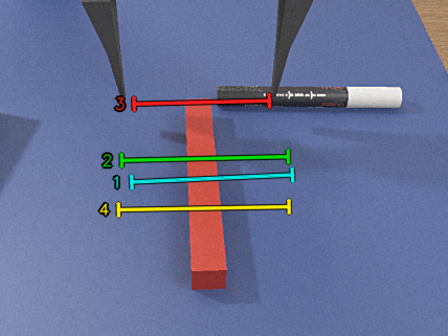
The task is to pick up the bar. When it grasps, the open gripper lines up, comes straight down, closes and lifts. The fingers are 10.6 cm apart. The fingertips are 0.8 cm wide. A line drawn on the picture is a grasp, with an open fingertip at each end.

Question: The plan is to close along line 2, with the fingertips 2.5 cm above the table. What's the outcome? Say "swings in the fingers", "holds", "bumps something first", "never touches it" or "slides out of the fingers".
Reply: never touches it
